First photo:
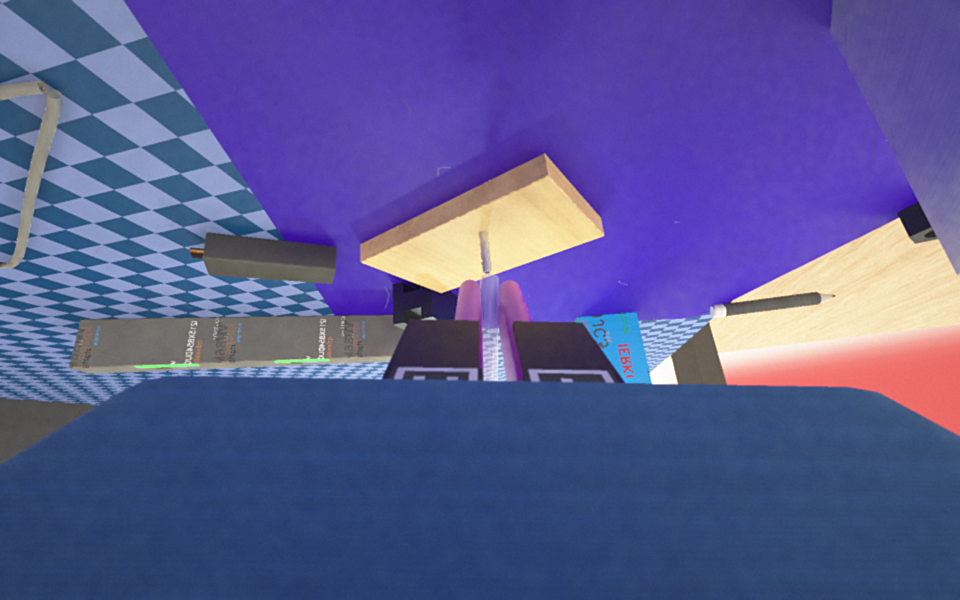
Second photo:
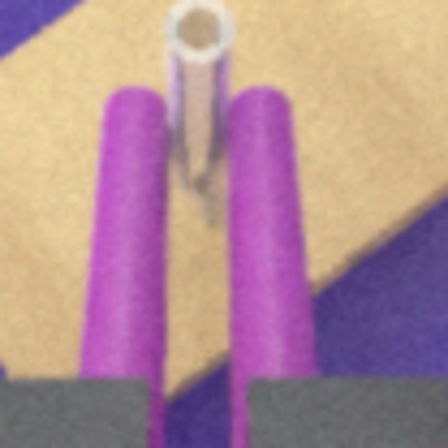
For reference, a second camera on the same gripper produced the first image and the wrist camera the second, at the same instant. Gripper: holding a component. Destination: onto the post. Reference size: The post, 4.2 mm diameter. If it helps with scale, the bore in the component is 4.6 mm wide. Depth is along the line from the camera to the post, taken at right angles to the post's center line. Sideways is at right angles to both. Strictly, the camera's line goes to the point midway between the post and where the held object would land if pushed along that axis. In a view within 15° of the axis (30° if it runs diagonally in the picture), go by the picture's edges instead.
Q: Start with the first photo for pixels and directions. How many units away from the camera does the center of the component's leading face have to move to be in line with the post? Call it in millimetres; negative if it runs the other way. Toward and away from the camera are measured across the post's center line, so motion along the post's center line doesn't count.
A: -1.1
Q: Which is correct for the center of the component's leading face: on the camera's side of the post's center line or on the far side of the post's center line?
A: far side
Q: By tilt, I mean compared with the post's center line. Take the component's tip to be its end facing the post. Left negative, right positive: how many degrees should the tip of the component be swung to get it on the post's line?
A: -6°
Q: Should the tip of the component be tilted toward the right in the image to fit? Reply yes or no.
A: no
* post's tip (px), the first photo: (487, 272)
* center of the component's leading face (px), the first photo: (489, 277)
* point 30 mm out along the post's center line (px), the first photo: (494, 348)
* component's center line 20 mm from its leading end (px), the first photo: (488, 327)
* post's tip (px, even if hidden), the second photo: (204, 184)
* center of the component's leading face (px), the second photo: (197, 173)
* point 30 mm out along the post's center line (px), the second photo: (178, 117)
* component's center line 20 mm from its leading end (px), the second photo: (198, 123)
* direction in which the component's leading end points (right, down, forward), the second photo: [0.00, 0.31, 0.95]
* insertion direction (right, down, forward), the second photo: [0.10, 0.28, 0.96]
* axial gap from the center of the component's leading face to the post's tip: 1.6 mm
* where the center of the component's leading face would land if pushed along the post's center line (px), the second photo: (198, 176)
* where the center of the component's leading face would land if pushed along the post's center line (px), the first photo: (489, 273)
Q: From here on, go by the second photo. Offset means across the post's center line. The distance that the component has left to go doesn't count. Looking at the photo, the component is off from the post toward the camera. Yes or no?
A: No
